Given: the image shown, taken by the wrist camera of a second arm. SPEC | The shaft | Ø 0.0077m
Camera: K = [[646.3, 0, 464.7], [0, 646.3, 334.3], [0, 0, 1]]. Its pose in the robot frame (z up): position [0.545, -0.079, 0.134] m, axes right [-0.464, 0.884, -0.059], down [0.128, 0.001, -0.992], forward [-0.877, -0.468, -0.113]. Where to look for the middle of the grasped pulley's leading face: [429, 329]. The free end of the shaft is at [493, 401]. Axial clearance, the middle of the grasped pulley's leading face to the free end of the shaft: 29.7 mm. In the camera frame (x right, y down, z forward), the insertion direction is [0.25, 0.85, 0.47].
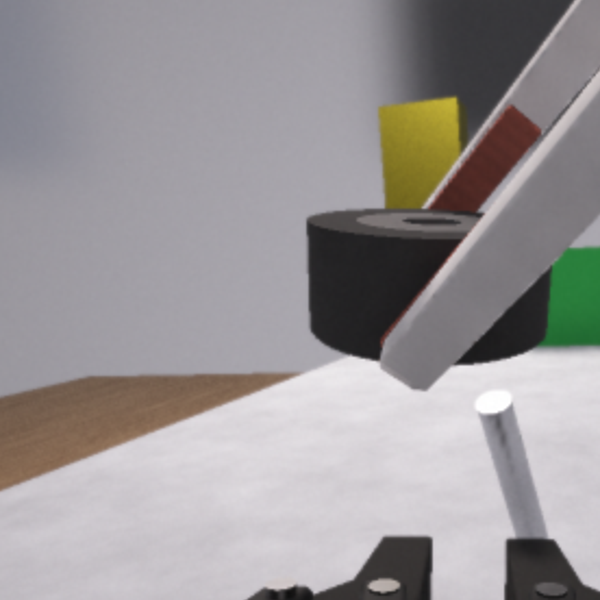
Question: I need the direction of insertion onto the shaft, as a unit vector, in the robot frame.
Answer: [-0.42, 0.00, -0.91]

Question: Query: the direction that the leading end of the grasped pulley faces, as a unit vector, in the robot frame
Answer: [-0.11, -0.17, -0.98]

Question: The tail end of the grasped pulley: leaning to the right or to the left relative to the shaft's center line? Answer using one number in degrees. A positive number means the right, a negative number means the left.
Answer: 18

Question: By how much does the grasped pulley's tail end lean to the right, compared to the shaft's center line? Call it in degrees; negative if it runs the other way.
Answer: 18

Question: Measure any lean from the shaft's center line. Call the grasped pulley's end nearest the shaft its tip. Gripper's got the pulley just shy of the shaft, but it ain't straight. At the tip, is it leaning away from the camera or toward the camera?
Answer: Toward

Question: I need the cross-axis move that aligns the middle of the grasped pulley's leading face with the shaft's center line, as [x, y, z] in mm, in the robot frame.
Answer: [-16.9, -3.2, 7.9]

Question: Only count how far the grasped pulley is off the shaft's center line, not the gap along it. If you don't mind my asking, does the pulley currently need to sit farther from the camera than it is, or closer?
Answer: farther

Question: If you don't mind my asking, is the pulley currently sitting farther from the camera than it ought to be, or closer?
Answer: closer

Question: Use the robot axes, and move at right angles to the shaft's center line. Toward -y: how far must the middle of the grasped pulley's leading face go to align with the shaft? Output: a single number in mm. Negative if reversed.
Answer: 3.2
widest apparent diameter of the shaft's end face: 36 px
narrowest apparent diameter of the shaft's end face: 21 px
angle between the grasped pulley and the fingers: 38 deg
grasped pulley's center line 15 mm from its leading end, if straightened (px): [402, 247]
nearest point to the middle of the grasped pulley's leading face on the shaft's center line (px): [457, 277]
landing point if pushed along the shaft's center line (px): [472, 463]
